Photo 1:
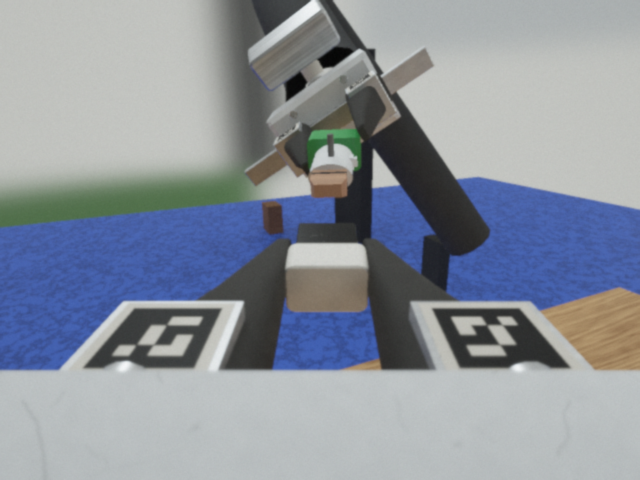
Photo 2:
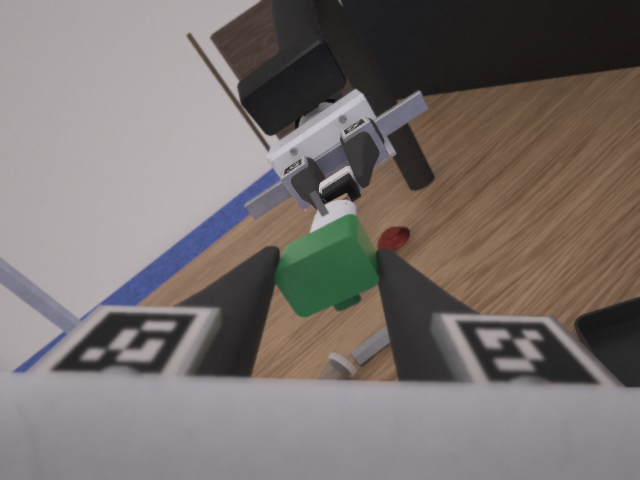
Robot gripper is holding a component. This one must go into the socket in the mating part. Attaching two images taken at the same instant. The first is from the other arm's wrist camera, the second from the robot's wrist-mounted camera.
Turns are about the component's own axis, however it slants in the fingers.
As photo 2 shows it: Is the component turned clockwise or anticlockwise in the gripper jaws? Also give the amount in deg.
Anticlockwise, 31 deg
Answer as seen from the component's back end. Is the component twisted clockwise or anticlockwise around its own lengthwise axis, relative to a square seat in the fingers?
Anticlockwise
